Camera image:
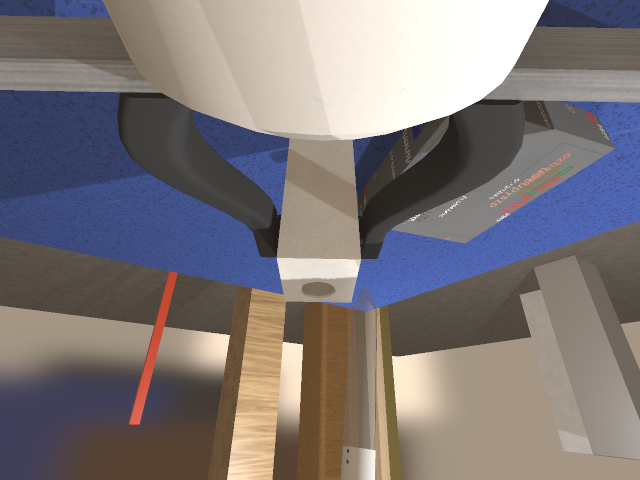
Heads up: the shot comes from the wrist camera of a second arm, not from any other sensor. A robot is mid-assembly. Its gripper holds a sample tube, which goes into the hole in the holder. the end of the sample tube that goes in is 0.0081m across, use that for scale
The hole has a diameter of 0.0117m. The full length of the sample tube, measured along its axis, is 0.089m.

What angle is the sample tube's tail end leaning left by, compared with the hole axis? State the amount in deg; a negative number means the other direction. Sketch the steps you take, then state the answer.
Leading end at (365, 289)
30 mm back along its center line: (361, 388)
If it were straight, that would be at (372, 388)
The difference has a component of 11.2 px left
At about 3.65 px/mm, that's 11.2 / 3.65 = 3.1 mm
Its tail end leans asin(3.1 / 30) = 6° that way, so its leading end points right
Answer: 6

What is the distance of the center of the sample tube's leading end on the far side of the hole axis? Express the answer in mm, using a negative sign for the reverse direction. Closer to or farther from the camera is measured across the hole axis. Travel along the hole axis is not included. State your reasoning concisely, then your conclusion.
Leading end at (365, 289), hole at (317, 290)
Gap along the axis ≈ 2.9 mm
Pushed straight in, it lands at (364, 281)
Its miss has a component of 8.2 px toward the camera
Scale that way ≈ 1.31 px/mm
Offset = 8.2 / 1.31 = 6.3 mm
Answer: -6.3

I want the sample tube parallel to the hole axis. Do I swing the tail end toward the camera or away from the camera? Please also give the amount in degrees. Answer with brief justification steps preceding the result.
If it were straight, the sample tube would be seen about 64° from end-on
It's seen about 64° from end-on
Its tail end leans 64 - 64 = 0°
Answer: 0°

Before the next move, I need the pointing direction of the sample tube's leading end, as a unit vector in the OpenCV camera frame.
[0.12, -0.82, 0.56]

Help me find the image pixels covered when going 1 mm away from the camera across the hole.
1.3

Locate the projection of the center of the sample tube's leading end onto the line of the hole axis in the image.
(317, 298)
